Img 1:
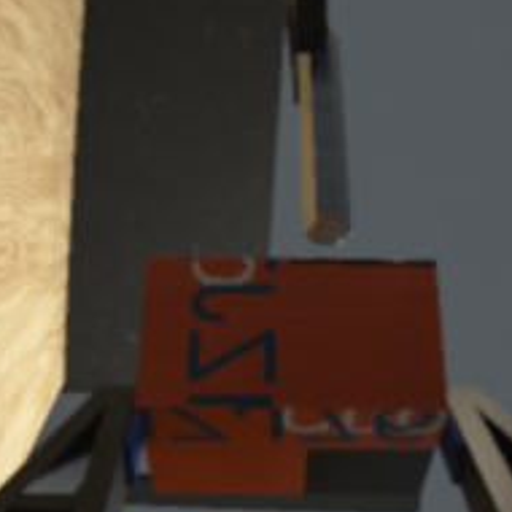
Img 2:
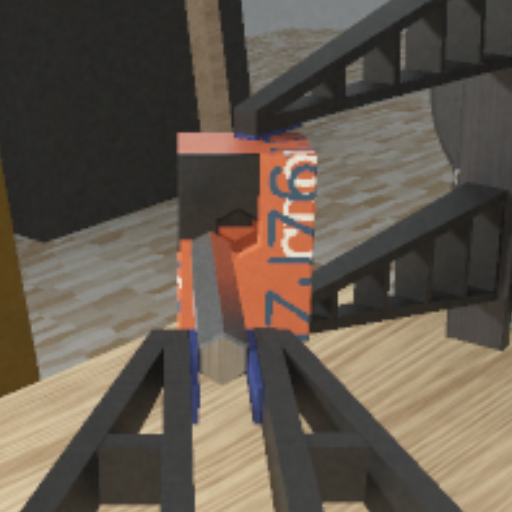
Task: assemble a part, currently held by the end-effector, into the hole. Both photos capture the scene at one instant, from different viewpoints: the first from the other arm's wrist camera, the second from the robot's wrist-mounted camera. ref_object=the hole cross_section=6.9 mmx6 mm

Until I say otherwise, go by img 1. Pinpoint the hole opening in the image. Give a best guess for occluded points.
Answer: (314, 316)

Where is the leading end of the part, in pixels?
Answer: (327, 234)

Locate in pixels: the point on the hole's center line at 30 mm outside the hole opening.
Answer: (311, 127)

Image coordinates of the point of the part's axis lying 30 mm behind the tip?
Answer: (319, 71)

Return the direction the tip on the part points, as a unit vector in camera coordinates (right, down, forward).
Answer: [-0.01, 0.89, -0.46]

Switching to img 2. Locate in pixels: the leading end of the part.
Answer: (209, 251)

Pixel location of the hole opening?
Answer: (238, 233)

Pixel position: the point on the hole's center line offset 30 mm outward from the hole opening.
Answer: (252, 299)

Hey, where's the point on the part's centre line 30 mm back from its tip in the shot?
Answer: (220, 334)

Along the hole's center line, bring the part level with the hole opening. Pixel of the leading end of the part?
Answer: (206, 220)

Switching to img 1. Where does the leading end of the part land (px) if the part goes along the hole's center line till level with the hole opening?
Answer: (330, 339)

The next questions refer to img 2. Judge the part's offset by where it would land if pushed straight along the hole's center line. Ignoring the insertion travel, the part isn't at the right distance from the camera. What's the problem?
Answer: It's too close to the camera.

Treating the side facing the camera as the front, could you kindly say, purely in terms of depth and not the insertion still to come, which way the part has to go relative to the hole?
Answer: Toward the back

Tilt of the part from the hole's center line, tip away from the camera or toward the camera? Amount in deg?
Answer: Toward, 1°

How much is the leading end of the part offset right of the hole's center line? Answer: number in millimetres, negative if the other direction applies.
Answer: -4.6

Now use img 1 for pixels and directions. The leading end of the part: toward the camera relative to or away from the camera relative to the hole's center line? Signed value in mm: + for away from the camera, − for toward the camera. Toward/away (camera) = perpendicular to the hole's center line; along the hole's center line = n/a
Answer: 5.2

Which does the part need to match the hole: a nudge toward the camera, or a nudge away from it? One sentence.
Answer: It needs a nudge toward the camera.
